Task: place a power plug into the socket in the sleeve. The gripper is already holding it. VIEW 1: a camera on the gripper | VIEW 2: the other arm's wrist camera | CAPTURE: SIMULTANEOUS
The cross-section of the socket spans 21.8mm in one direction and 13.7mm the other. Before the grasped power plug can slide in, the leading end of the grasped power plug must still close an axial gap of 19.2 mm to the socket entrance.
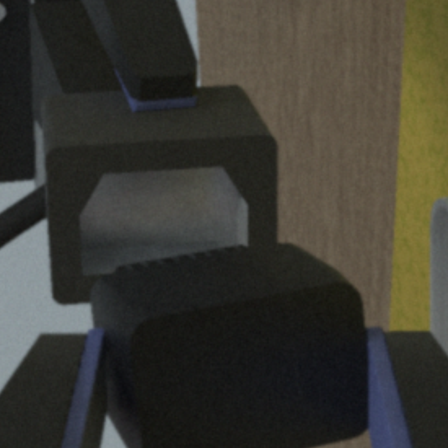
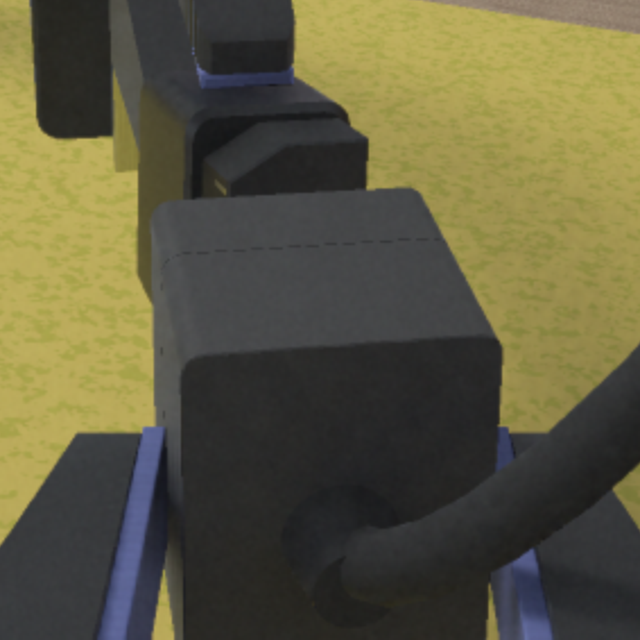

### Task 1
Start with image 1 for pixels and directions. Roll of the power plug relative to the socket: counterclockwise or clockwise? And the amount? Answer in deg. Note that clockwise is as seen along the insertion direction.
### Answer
counterclockwise, 3.5 degrees

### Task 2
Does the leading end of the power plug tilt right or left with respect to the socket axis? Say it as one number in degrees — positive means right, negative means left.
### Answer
-9.7

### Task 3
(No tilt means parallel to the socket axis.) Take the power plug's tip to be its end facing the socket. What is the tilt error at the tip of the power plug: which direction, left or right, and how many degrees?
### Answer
Left, 9.7°

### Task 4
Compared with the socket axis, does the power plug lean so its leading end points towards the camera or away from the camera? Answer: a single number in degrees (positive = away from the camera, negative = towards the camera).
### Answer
8.6

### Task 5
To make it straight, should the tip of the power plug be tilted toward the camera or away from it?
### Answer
The tip should be tilted 8.6° toward the camera.

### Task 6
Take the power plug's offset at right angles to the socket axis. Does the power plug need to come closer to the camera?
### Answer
Yes.
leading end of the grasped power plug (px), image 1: (186,311)
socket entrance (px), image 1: (164,220)
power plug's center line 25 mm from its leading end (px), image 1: (250,374)
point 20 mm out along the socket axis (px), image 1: (184,284)
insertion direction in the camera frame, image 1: [-0.15, -0.25, 0.96]
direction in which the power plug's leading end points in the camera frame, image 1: [-0.27, -0.06, 0.96]
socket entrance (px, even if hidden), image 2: (287,362)
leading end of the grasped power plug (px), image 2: (296,257)
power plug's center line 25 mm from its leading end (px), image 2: (216,183)
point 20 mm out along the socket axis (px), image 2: (254,252)
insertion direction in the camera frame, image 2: [0.17, 0.35, -0.92]
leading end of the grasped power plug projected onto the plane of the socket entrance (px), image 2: (332,362)
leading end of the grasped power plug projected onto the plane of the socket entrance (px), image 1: (167,246)
